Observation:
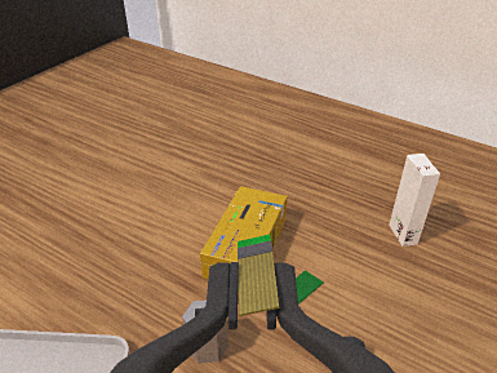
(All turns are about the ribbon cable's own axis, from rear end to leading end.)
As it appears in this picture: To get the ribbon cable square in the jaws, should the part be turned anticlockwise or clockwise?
clockwise

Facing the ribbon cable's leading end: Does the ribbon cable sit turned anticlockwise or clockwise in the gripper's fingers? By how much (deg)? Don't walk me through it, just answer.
clockwise, 13.8°

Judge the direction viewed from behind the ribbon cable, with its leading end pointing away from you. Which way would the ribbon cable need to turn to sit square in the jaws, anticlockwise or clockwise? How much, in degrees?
clockwise, 13.8°

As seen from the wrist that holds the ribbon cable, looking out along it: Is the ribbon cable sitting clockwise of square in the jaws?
no
